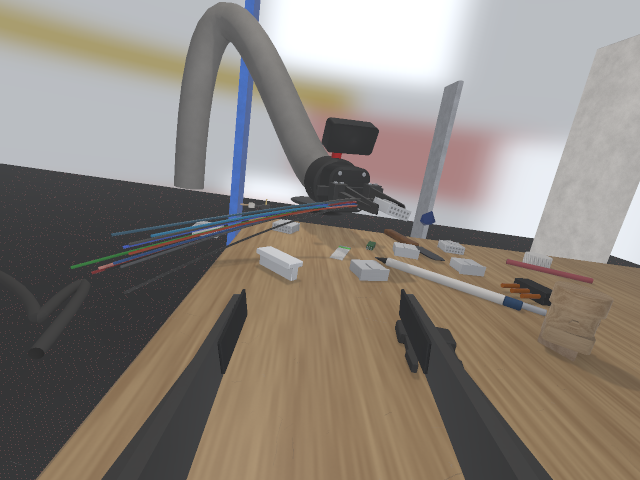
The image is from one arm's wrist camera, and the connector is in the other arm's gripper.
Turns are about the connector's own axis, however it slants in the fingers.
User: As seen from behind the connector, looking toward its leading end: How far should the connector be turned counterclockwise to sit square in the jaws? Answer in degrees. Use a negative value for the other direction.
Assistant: -16.8
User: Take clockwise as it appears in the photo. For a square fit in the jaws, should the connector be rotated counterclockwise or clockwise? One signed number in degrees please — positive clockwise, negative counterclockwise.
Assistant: -16.8
